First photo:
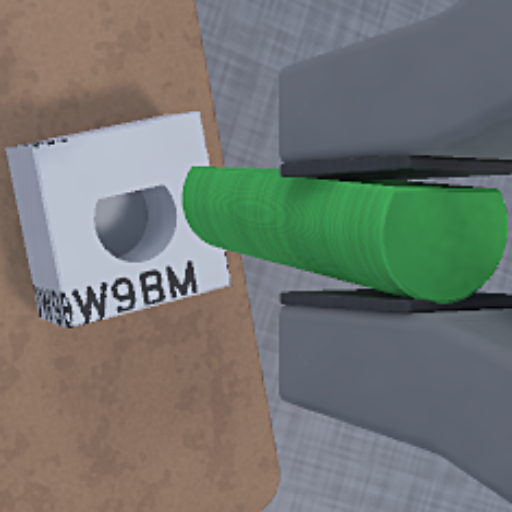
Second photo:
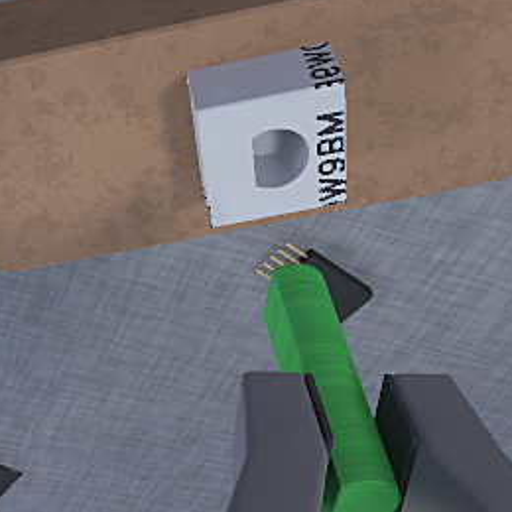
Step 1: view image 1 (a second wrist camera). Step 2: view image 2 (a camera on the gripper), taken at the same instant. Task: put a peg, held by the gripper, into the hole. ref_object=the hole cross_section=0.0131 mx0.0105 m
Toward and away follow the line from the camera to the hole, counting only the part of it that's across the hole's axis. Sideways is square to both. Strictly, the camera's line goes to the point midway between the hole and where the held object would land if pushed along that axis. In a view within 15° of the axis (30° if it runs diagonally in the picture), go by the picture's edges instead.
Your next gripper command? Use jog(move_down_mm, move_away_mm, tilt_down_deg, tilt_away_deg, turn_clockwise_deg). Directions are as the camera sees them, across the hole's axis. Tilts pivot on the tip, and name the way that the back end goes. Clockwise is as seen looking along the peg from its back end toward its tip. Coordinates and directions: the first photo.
jog(3.5, 2.5, -3, 3, -13)
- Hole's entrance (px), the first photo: (136, 218)
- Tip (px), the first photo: (229, 196)
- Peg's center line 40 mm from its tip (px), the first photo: (413, 225)
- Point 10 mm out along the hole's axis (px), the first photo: (162, 220)
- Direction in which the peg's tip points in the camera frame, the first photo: [-0.30, -0.09, 0.95]
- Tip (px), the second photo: (287, 290)
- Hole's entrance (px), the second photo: (274, 159)
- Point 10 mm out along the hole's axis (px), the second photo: (284, 190)
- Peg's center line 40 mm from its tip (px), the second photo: (348, 480)
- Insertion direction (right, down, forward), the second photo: [-0.05, -0.74, 0.67]
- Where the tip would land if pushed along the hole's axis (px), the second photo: (254, 169)
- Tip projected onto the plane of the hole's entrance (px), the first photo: (121, 193)
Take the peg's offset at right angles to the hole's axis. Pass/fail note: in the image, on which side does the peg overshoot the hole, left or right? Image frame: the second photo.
Left
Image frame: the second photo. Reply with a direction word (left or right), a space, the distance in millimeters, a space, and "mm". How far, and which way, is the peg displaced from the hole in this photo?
left 4 mm
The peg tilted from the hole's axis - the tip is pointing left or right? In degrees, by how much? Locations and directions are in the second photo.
Left, 1.4 deg
